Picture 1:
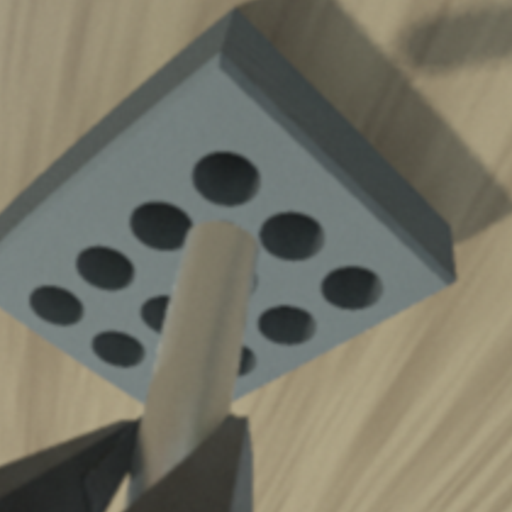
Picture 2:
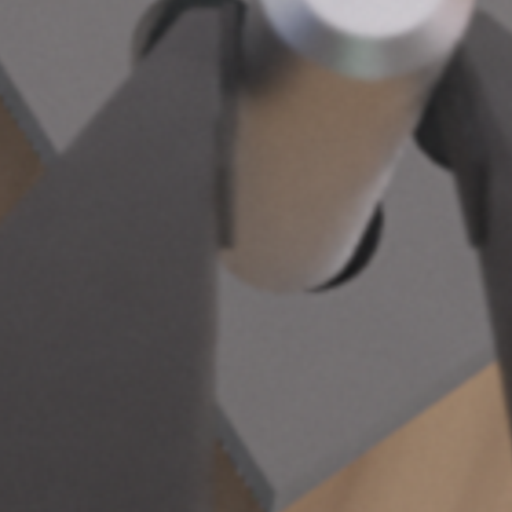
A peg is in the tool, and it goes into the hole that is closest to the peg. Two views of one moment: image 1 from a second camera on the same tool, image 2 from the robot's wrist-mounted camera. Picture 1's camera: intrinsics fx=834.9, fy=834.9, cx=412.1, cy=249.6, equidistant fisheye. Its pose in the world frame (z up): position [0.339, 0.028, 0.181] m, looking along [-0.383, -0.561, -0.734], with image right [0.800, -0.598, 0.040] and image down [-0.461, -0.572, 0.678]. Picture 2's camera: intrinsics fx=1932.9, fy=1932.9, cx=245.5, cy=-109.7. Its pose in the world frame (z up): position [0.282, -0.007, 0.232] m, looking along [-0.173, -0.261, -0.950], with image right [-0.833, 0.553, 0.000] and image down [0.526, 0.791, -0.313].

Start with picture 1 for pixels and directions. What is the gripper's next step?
Tilt the peg's rear end 8° nearer to the camera, pivoting on its tip. Move the peg 0.16 cm to the left and 0.41 cm further from the camera. Then push it straight in.

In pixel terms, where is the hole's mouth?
(226, 179)

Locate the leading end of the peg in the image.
(224, 237)

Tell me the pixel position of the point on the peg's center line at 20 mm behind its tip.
(200, 346)

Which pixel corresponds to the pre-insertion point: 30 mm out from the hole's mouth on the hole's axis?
(201, 304)

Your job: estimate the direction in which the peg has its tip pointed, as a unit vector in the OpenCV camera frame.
[0.03, -0.77, 0.64]

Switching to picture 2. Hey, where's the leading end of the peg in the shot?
(280, 223)

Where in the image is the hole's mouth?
(310, 218)

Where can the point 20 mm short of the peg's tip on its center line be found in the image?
(308, 141)

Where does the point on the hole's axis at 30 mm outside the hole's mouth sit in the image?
(324, 153)

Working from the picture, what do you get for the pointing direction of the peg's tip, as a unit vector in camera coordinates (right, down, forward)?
[-0.08, 0.43, 0.90]

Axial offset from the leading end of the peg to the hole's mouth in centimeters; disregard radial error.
1.91 cm

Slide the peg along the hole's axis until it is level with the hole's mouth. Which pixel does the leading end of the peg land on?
(276, 257)

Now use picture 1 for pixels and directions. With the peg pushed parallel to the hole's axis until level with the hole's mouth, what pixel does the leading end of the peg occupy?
(239, 163)
